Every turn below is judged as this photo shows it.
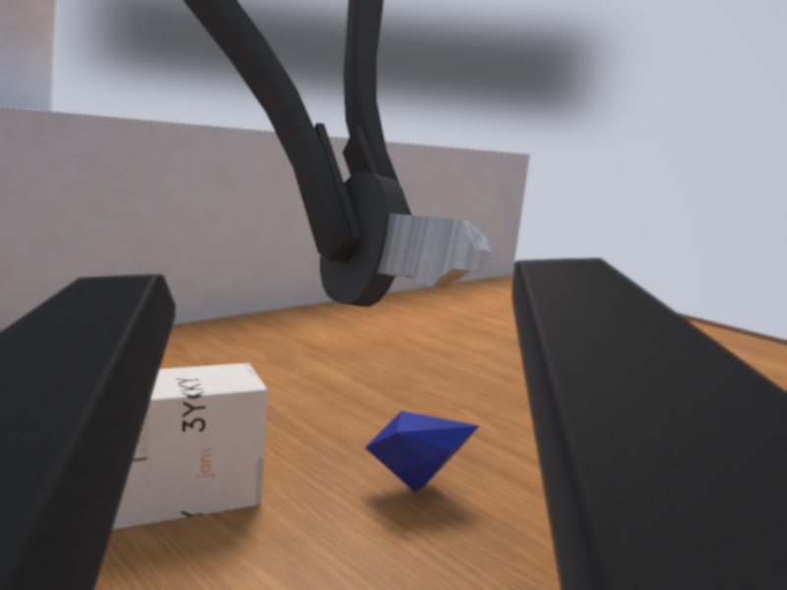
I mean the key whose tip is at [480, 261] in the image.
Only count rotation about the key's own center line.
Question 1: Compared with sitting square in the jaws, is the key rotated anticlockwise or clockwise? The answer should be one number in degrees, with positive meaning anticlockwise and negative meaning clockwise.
-11
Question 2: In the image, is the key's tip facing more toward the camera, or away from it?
toward
